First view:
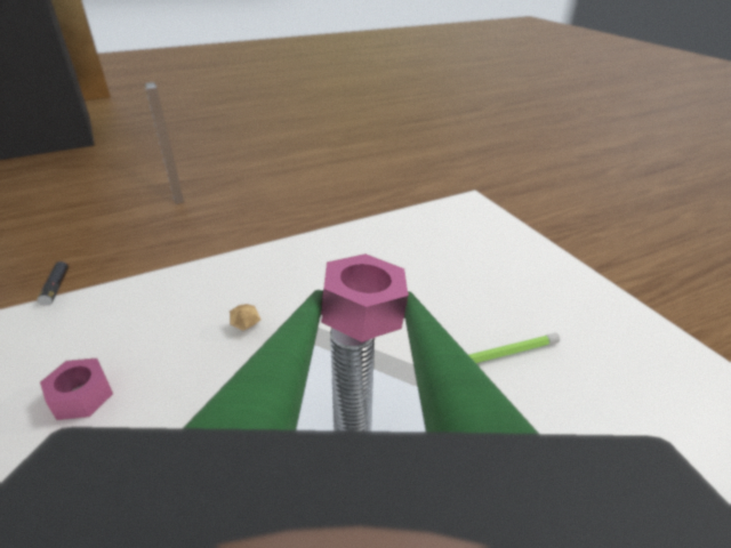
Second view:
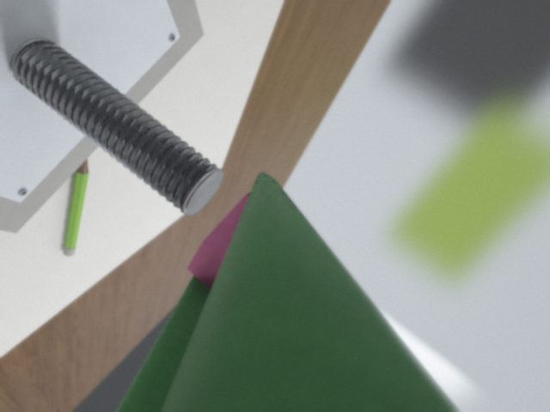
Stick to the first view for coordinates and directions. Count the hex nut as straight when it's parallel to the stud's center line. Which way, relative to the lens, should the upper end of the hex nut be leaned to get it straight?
Toward the lens
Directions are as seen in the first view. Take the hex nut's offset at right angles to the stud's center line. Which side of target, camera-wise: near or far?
Near.
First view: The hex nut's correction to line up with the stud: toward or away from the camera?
Away
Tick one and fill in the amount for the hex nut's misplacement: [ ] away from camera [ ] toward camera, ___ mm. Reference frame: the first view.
Toward camera, 1.6 mm
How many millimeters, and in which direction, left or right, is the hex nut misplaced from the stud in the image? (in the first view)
3.7 mm, right
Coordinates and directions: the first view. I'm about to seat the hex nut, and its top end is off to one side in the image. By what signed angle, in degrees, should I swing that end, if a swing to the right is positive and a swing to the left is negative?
-5°
